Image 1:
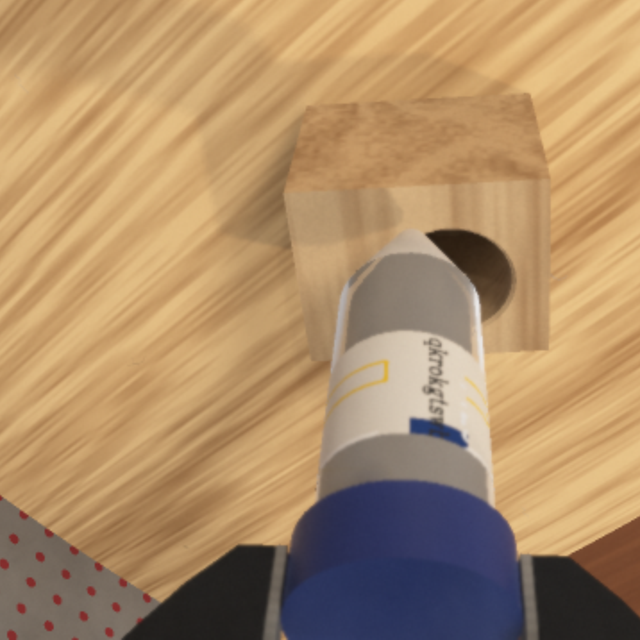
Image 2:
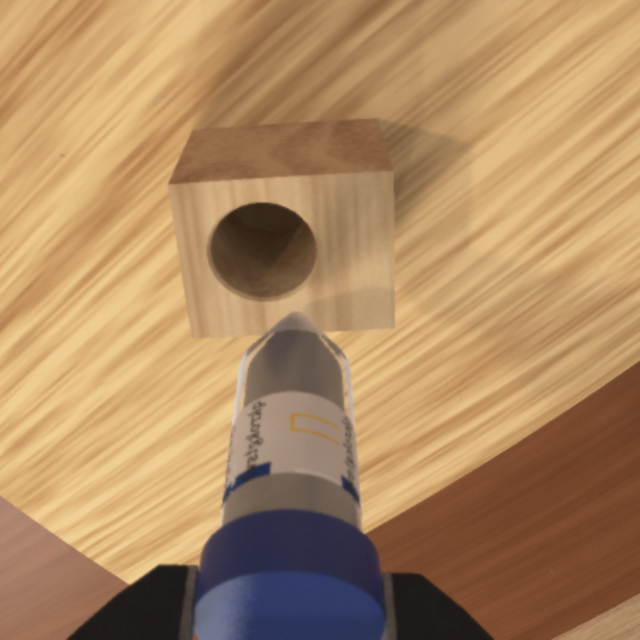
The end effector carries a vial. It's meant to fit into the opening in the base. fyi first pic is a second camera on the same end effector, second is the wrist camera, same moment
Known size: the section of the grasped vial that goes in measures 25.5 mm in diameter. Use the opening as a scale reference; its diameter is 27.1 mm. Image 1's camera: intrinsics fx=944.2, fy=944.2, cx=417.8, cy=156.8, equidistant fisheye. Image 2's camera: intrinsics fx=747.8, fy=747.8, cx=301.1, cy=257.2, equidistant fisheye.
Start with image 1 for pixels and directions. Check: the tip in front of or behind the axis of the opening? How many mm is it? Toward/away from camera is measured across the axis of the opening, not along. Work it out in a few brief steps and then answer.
Image 1: tip at (411, 242), opening at (450, 284)
Image 2: tip at (296, 322), opening at (263, 252)
Let g be the gap along the axis, d the offset away from image 1's camera, and s the offset to the right in image 1
s ≈ -8.1 mm
In image 1 it looks -8.7 mm out along the axis: 0.58 g + 0.81 d + 0.03 s = -8.7
In image 2 it looks 16.4 mm out along the axis: 0.46 g - 0.88 d + 0.12 s = 16.4
Solving: g = 7.5 mm, d = -15.8 mm
Answer: In front, 15.8 mm
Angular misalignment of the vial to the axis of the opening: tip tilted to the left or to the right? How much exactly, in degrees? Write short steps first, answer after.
Tip at (411, 242)
50 mm back along its center line: (406, 413)
If it were straight, that would be at (406, 413)
The difference has a component of 0.0 px to the left
At about 6.34 px/mm, that's 0.0 / 6.34 = 0.0 mm
Its rear end leans asin(0.0 / 50) = 0° that way
Answer: 0°
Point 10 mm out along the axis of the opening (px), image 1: (451, 311)
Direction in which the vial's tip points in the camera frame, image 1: [0.01, -0.47, 0.89]
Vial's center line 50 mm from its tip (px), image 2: (292, 457)
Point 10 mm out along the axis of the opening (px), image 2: (261, 272)
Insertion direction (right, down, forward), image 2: [0.01, -0.47, 0.89]
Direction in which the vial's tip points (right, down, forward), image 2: [0.01, -0.47, 0.89]
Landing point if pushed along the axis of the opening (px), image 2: (296, 306)
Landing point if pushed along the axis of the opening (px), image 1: (411, 222)
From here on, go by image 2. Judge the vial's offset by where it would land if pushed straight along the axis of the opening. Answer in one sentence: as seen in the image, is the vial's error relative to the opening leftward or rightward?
Its error is rightward.
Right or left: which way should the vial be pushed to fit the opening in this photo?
It should be pushed to the left.
